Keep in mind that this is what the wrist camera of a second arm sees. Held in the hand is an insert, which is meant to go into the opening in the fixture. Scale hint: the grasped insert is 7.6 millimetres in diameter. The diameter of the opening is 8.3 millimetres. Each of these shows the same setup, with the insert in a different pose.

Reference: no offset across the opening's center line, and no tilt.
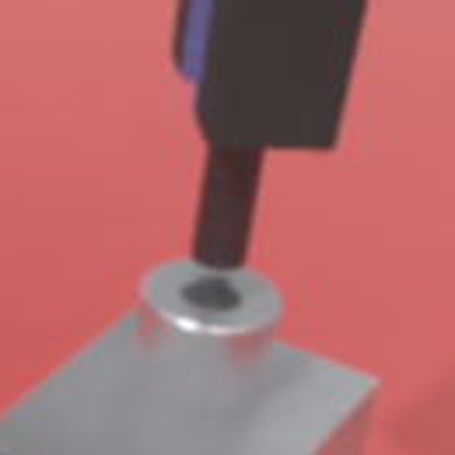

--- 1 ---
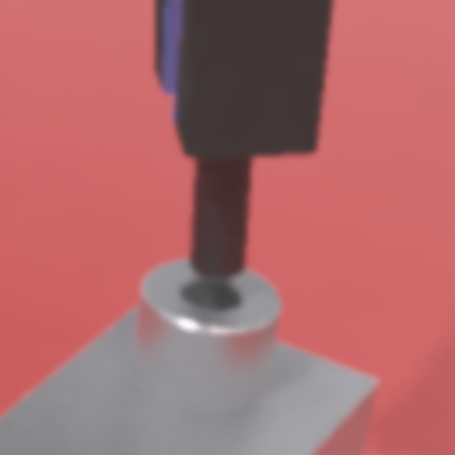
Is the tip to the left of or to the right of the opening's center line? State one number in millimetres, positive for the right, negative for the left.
0.1

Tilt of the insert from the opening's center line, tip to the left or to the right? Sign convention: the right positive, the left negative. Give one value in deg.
5.3
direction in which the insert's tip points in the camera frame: [0.01, 0.86, 0.52]

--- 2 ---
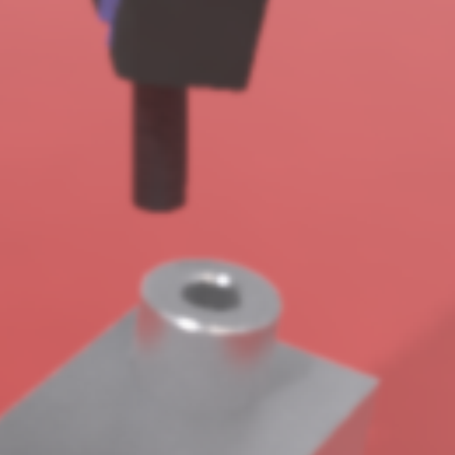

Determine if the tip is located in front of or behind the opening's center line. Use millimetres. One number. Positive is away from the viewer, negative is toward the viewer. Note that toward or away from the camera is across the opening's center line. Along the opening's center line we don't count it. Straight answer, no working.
2.8

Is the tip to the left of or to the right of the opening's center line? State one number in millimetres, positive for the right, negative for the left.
-8.9

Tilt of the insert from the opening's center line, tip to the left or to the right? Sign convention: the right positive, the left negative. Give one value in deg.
6.8
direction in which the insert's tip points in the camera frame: [0.04, 0.84, 0.54]

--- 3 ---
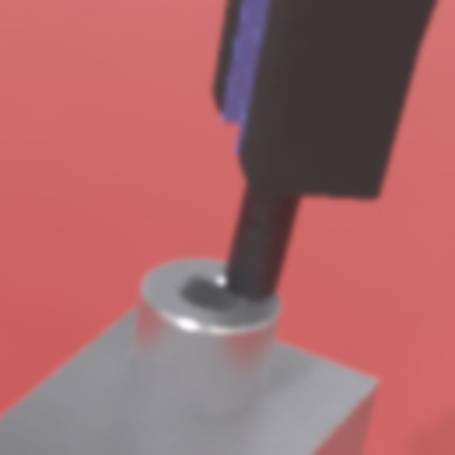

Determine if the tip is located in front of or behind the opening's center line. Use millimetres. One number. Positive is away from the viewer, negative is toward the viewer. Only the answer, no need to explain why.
1.4

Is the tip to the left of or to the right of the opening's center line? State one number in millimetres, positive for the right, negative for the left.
4.8

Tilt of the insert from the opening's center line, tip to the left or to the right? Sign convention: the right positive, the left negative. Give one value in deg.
-3.2
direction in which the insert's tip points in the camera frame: [-0.11, 0.77, 0.63]

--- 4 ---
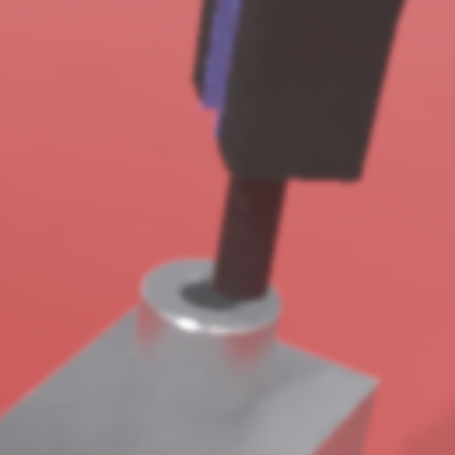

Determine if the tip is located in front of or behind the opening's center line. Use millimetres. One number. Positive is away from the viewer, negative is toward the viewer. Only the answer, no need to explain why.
-5.8

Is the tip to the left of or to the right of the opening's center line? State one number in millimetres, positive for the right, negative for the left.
3.4

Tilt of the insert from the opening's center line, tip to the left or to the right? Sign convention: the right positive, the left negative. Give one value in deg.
0.0
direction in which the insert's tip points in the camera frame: [-0.08, 0.86, 0.51]

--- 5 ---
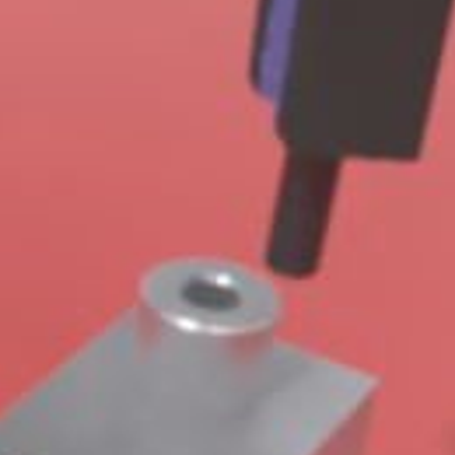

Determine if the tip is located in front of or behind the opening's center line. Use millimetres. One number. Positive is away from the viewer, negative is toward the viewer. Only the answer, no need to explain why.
2.5

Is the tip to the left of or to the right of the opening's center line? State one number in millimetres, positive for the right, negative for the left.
9.7

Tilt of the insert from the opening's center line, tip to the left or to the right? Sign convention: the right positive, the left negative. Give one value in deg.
-1.0
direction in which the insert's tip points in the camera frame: [-0.08, 0.79, 0.60]

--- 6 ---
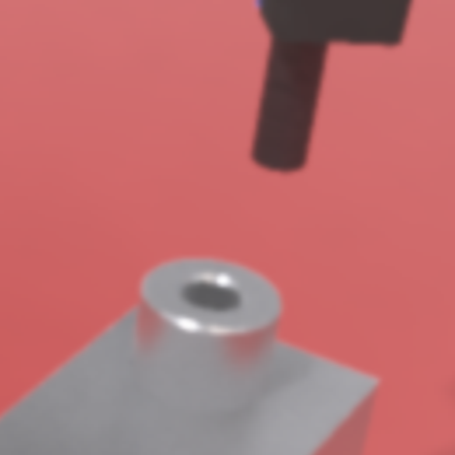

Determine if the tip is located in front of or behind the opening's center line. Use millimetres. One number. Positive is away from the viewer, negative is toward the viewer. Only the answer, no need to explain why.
7.8

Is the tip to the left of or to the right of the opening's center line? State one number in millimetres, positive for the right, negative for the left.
5.6

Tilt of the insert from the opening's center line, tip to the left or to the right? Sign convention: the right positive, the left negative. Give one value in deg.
-0.2
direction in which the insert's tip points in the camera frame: [-0.09, 0.85, 0.52]

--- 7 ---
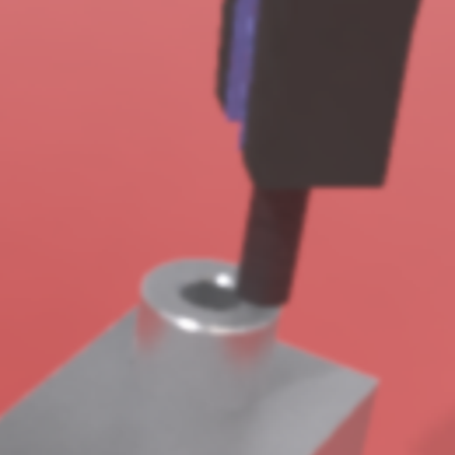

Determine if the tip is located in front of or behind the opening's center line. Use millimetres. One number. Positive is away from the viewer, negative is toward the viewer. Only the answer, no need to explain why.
-3.0

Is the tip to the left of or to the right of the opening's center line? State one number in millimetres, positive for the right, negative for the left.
6.6

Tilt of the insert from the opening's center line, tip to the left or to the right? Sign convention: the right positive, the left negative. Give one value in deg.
0.0
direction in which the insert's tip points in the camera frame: [-0.08, 0.86, 0.51]
